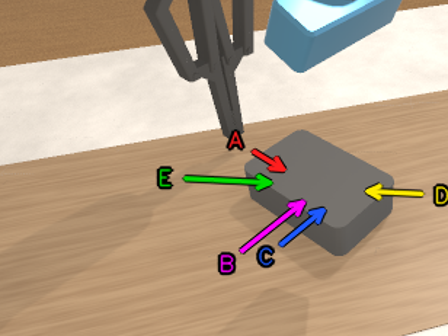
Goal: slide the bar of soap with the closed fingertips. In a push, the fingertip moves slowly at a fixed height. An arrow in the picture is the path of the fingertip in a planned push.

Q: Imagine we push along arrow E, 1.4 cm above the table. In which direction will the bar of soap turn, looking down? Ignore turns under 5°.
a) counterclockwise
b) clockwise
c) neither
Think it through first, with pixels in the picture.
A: The push goes from (185, 178) to (269, 182).
In the picture, it goes mostly right.
The center of mass is at (318, 187).
The push's line passes through the center of mass.
Pushing right, through the center of mass, slides it with almost no turn.
Answer: c
